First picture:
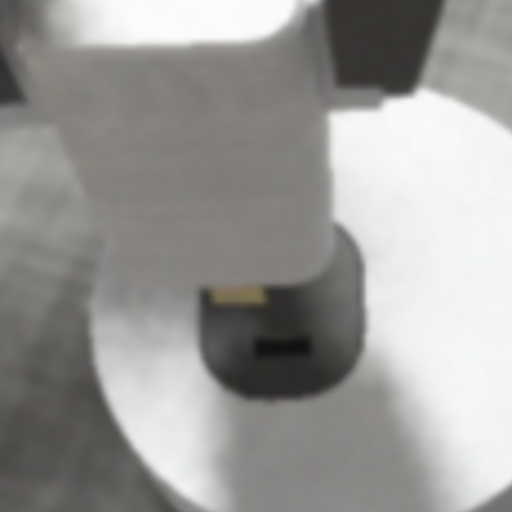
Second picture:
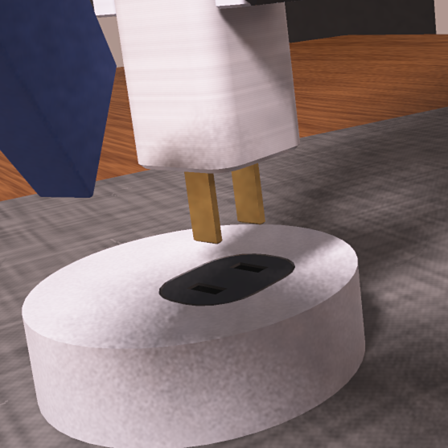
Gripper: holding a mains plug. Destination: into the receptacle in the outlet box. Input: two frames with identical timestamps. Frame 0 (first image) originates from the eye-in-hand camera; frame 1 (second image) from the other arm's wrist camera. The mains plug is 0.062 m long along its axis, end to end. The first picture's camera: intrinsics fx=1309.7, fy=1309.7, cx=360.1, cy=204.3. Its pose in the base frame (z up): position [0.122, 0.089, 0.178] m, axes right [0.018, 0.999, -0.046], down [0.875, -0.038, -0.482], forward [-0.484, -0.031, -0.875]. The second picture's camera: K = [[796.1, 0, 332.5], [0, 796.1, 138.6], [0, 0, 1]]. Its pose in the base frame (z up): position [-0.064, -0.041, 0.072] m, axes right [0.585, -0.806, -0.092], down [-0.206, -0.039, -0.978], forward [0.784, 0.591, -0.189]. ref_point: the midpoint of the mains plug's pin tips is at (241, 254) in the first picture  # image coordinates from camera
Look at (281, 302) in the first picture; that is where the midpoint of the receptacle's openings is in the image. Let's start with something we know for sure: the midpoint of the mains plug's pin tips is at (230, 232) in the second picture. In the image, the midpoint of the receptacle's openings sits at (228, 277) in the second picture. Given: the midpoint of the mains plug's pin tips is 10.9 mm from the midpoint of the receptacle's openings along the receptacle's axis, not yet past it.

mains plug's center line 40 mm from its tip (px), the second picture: (204, 31)
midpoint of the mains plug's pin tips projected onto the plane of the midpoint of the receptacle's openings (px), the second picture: (236, 283)
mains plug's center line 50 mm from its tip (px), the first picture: (182, 22)
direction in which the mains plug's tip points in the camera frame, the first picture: [0.03, 0.48, 0.88]
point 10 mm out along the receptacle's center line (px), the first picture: (274, 270)
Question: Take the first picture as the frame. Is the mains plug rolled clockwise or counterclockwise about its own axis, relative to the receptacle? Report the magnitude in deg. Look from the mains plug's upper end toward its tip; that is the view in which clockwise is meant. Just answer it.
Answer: 0.0°
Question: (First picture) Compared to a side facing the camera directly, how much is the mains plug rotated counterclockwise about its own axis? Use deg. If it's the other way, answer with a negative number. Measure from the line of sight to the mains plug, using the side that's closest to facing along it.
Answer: -13.8
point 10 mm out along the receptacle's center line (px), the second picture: (222, 231)
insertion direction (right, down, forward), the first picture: [0.05, 0.48, 0.87]
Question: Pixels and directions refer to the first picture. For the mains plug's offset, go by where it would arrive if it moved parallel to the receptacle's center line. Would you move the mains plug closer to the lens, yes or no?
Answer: Yes
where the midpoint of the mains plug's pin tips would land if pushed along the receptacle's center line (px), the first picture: (251, 290)
